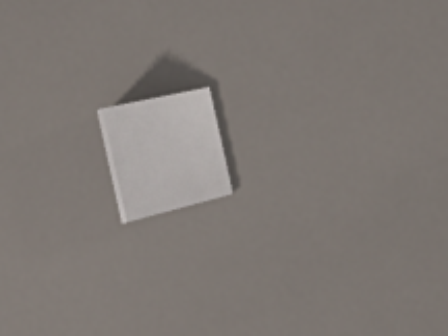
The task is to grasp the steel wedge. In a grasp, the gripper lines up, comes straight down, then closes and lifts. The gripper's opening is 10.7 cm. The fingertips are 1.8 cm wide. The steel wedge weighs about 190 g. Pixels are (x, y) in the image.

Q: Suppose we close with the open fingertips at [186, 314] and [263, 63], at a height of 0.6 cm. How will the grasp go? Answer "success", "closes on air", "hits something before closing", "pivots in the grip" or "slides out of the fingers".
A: slides out of the fingers
